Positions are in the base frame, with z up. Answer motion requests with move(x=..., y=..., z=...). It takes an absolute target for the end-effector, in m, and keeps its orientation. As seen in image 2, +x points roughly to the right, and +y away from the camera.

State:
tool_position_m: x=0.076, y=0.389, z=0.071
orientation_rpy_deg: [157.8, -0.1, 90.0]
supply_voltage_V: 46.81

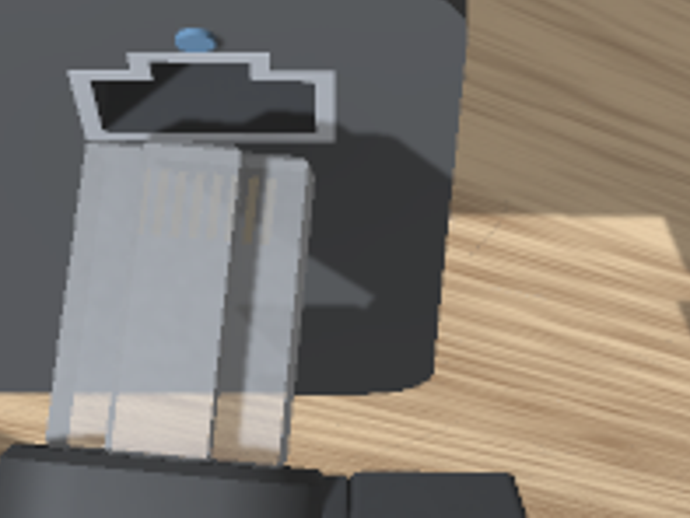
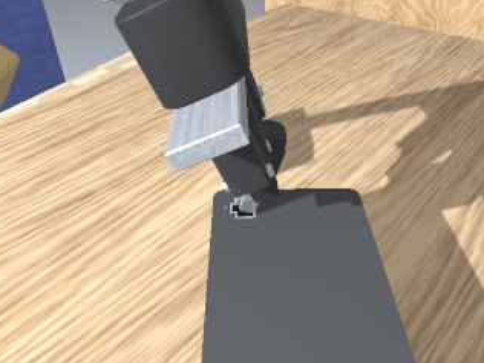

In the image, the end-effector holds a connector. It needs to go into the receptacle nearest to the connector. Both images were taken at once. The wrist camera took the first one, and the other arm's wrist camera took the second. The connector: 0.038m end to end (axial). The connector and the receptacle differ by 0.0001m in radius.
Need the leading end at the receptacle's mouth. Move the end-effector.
move(x=0.075, y=0.389, z=0.068)
